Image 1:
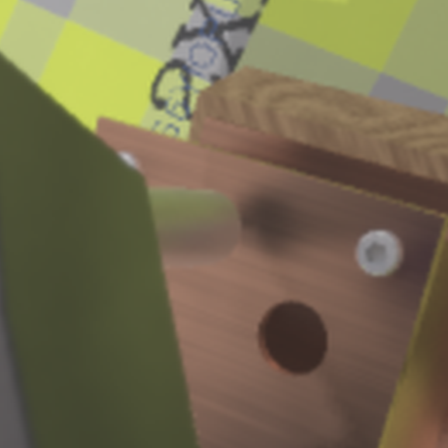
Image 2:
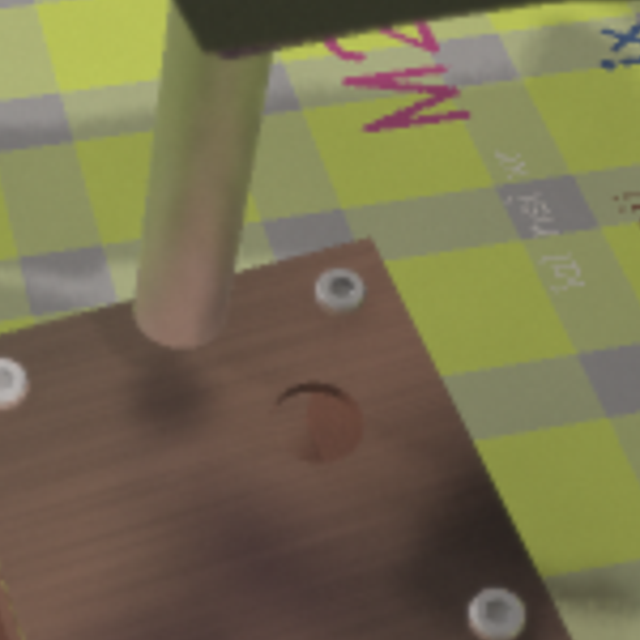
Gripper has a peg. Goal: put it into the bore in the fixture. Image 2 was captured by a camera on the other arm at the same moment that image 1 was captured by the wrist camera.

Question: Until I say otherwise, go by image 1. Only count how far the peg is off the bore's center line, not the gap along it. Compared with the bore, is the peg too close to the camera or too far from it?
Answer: Too far
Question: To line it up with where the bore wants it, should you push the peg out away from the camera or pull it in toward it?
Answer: Pull in
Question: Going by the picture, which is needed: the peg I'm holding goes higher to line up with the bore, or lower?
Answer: lower
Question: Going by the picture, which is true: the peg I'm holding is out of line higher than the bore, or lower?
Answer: higher
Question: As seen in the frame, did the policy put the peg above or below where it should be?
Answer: Above
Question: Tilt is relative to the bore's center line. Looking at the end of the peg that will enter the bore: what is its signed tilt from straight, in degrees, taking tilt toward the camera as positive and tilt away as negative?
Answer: -5°
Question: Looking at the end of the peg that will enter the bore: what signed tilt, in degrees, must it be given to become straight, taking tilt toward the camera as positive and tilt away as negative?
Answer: 5°
